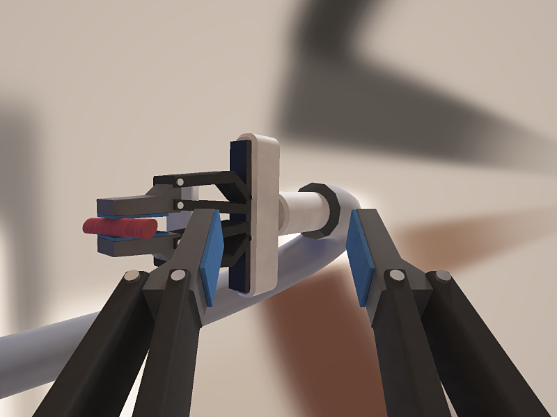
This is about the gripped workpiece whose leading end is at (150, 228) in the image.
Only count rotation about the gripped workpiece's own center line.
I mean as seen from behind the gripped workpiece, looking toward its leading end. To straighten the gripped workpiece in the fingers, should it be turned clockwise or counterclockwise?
clockwise

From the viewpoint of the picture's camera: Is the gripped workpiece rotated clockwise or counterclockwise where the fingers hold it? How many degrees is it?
31.8° clockwise

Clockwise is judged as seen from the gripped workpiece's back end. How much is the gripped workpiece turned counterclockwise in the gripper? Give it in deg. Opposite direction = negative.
+31.8
